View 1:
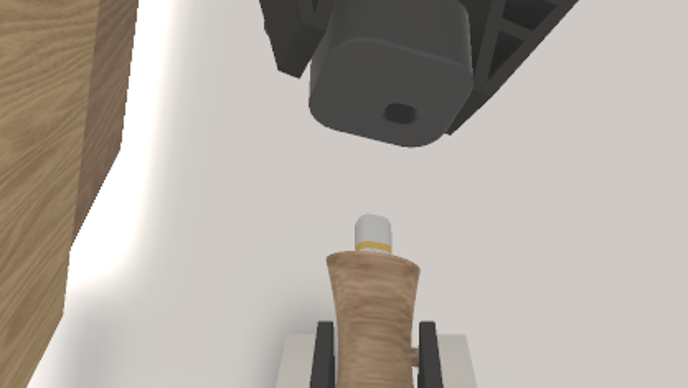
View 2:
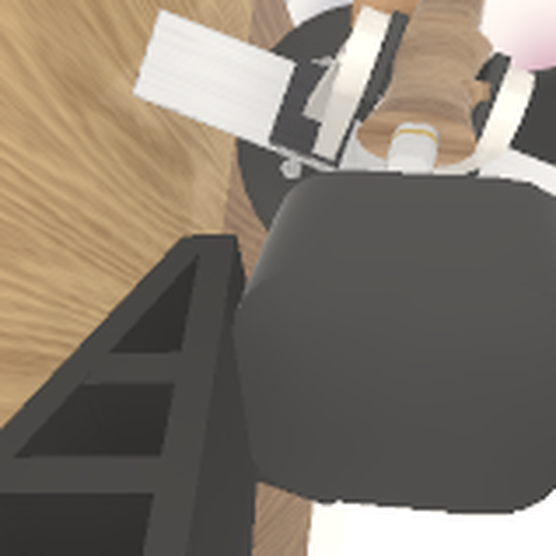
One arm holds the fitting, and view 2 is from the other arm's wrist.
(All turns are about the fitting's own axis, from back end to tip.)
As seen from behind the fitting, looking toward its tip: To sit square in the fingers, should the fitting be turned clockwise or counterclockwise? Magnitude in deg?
counterclockwise, 18 degrees
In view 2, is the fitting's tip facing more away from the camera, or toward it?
toward
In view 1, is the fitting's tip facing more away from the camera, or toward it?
away
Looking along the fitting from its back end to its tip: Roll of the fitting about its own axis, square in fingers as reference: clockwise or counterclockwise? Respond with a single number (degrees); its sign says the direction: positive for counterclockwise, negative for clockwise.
-18
